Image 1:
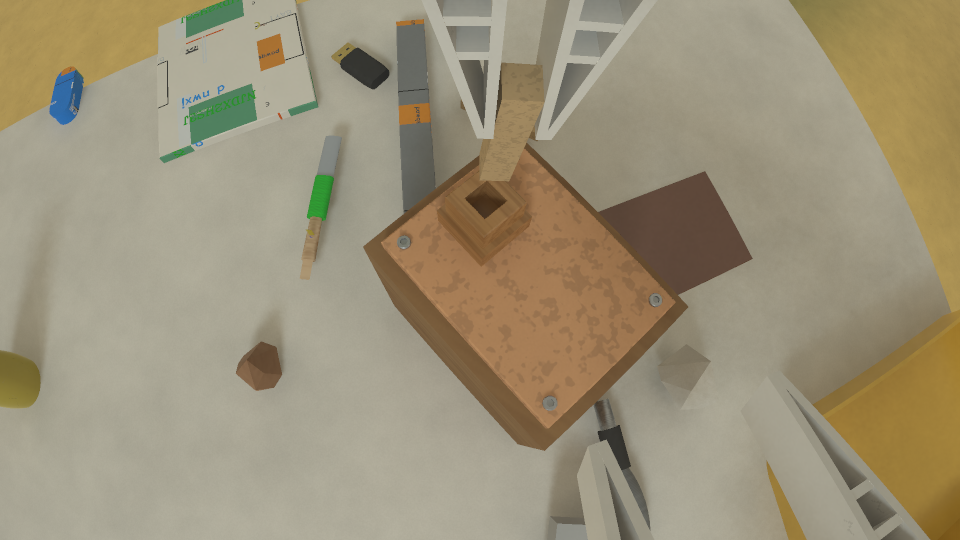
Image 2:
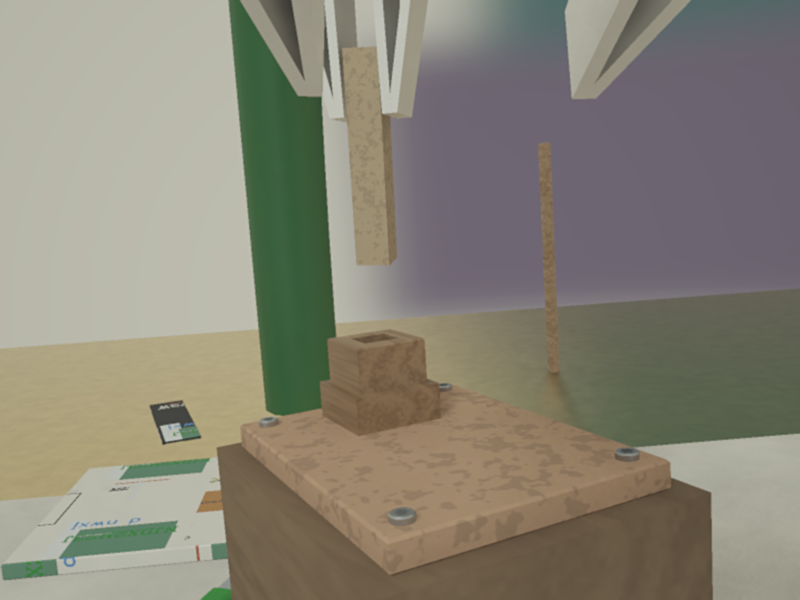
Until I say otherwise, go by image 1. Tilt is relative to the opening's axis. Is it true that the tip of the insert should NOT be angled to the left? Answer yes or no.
yes
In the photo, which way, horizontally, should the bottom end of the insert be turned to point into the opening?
Right
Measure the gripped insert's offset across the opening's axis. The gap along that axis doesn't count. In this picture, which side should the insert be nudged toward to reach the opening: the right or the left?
It should be nudged toward the left.
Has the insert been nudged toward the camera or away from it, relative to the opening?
Away from it
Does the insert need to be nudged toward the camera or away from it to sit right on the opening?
Toward it
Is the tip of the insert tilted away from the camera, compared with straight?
Yes
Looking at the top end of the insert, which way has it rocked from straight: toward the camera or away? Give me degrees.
Toward the camera, 8°
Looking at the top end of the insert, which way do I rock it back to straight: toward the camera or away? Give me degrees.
Away from the camera, 8°
